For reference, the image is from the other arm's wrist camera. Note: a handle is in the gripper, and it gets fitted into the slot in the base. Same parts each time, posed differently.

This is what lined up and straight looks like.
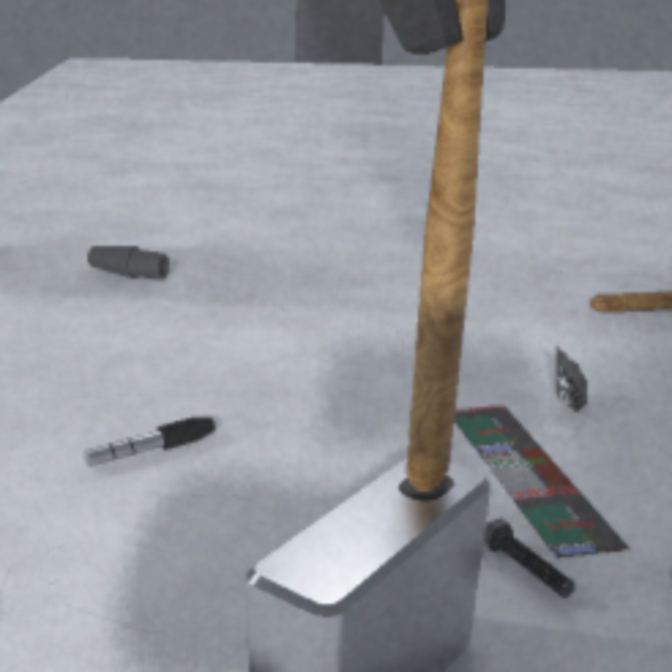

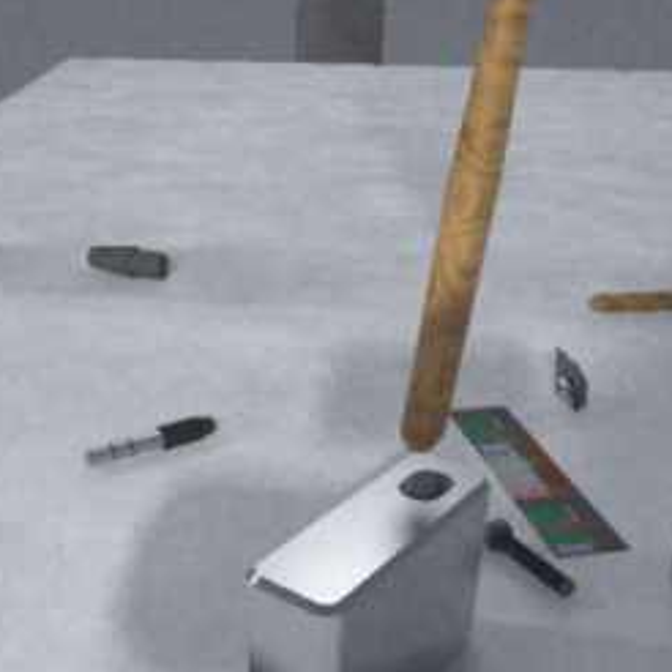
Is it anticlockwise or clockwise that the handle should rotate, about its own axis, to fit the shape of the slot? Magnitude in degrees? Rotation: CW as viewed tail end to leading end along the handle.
5° anticlockwise
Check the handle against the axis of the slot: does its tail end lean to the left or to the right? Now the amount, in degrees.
6° right
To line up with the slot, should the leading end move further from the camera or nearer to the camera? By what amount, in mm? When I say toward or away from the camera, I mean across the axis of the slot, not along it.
1.9 mm further
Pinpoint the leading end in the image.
(419, 447)
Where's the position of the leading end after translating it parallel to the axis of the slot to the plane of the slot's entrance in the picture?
(415, 488)

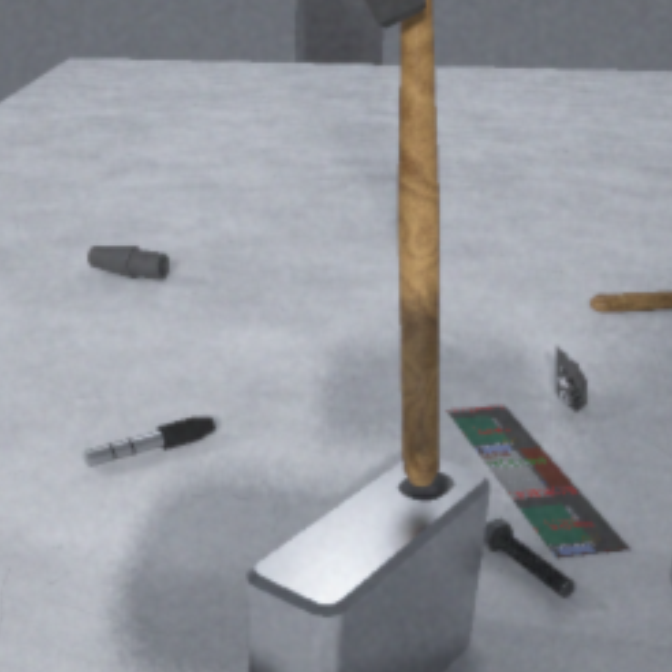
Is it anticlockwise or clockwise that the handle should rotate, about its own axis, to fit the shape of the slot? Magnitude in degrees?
31° clockwise
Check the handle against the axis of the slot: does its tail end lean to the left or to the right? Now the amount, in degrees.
5° left
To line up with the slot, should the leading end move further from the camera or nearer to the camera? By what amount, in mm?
7.7 mm further
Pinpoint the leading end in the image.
(421, 478)
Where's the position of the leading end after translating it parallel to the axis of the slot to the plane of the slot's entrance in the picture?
(419, 500)

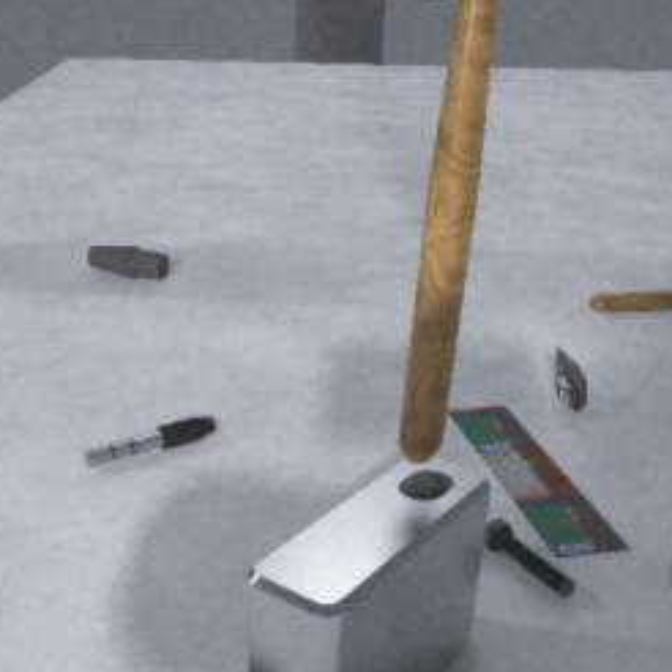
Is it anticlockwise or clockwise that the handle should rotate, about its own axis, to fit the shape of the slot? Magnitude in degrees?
0°
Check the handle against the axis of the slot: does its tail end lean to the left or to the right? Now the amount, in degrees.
2° right
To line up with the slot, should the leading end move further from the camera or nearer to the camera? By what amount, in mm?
4.5 mm further
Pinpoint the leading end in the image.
(418, 457)
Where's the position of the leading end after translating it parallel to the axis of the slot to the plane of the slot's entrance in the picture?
(415, 493)

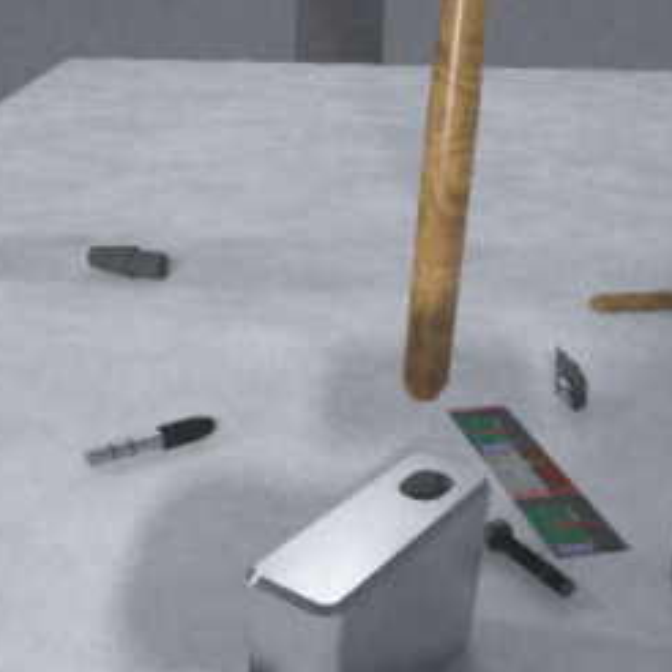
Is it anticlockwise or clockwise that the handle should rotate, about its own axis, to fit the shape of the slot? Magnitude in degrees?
1° anticlockwise
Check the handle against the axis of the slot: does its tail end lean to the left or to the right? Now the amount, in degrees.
1° right
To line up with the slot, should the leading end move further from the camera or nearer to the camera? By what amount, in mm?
4.2 mm further
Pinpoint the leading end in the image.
(423, 397)
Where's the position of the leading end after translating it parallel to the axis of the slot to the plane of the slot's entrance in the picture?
(415, 492)

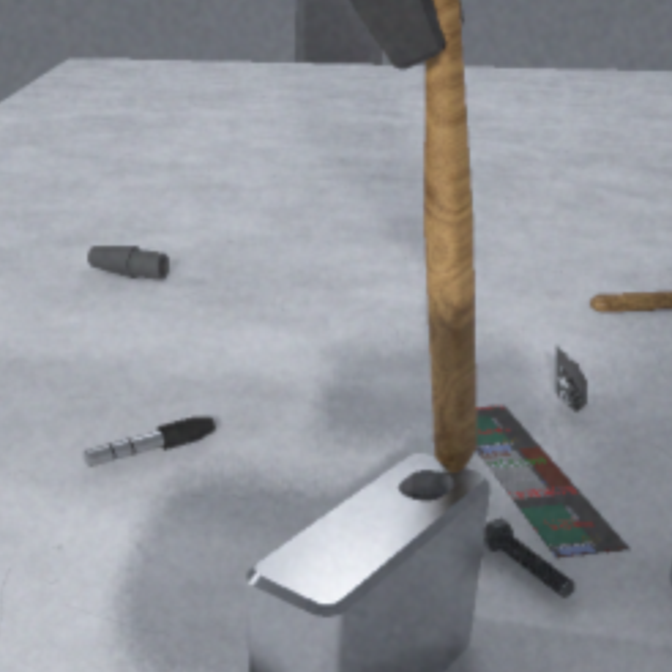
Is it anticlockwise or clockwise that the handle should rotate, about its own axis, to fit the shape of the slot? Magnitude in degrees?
1° anticlockwise
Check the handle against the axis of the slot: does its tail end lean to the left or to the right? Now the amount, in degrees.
7° left
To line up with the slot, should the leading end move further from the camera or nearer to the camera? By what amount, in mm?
10.9 mm nearer
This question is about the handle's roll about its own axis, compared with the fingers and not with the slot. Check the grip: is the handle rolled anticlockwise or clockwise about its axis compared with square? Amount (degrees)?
19° clockwise
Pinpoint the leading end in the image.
(456, 463)
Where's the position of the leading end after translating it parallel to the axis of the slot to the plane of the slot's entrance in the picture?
(455, 466)

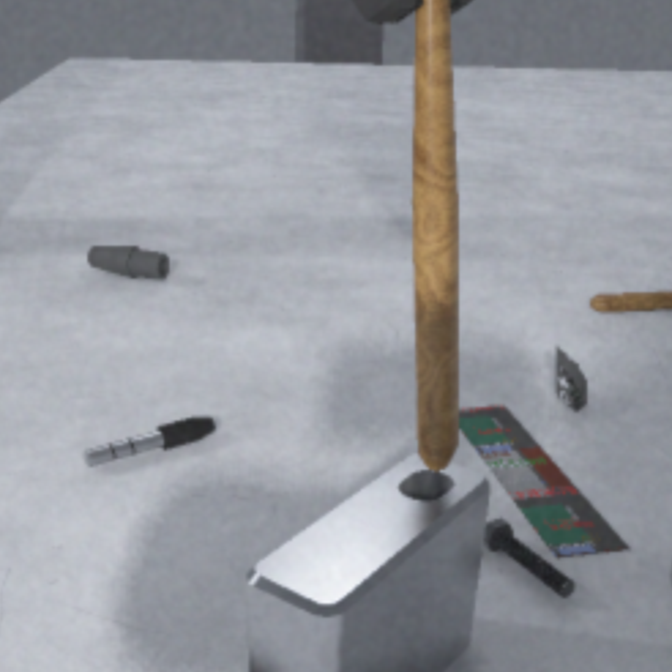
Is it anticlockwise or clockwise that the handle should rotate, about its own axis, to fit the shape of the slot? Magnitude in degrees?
13° clockwise
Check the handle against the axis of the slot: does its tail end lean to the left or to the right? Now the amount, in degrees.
6° left
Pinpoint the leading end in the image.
(438, 463)
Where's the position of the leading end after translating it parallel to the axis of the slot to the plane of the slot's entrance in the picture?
(436, 485)

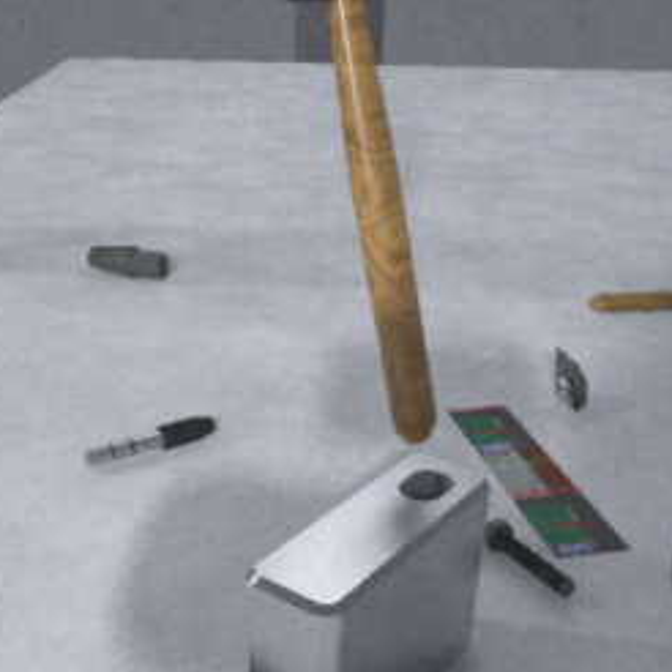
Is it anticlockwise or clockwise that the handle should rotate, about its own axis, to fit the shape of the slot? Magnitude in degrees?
0°
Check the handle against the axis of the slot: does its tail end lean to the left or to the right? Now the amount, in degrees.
14° left
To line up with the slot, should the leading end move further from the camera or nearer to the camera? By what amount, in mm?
3.3 mm nearer
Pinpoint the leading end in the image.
(418, 439)
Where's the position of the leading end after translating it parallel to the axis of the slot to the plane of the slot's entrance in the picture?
(414, 477)
